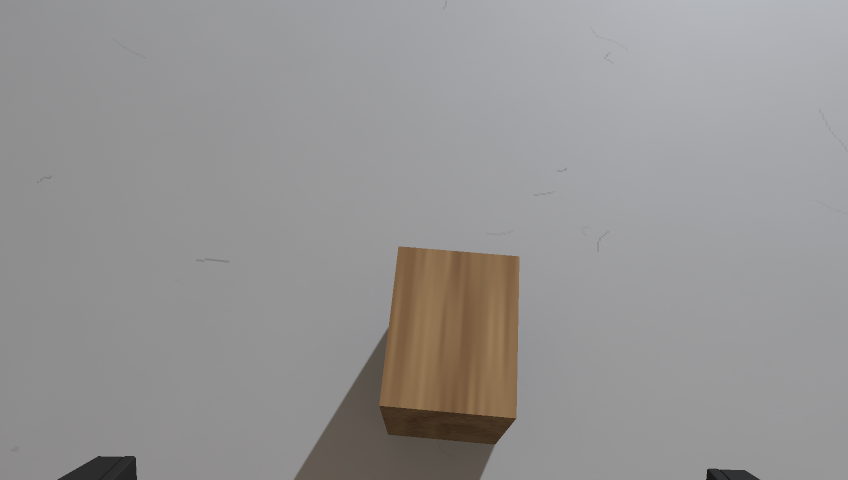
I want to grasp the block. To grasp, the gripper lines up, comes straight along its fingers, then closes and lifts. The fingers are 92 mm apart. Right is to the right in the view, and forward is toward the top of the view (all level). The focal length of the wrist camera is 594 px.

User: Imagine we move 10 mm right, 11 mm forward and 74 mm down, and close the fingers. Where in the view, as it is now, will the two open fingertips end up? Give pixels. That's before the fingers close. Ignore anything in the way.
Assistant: (293, 455) and (620, 462)

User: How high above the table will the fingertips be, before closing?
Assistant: 11 mm

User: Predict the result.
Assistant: The fingers miss it, and close on air.

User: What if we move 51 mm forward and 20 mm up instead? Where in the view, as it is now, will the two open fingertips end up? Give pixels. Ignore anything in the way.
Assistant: (153, 145) and (690, 156)
